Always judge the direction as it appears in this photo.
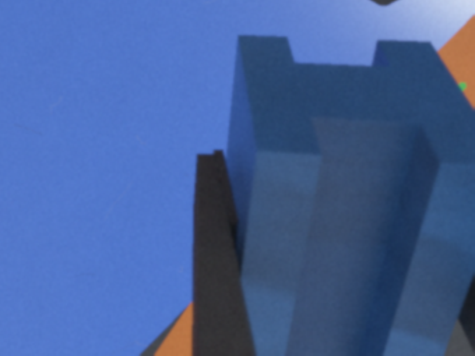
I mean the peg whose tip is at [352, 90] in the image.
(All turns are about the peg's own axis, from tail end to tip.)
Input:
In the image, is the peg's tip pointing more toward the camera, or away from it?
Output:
Toward
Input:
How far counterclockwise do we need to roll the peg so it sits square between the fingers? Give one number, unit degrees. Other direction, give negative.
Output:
4
